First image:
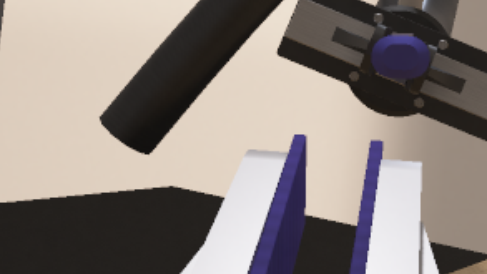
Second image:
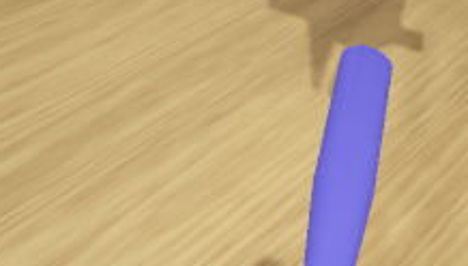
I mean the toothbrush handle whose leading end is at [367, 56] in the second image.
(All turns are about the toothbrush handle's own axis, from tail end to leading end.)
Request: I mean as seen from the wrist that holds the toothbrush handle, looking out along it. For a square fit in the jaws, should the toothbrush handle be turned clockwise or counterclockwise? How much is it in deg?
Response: 20.1° counterclockwise
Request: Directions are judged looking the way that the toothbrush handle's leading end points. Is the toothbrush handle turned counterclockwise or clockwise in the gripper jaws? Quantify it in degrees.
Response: 20.1° clockwise
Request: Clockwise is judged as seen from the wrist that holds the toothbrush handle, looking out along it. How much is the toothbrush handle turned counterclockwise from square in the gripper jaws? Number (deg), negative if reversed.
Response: -20.1
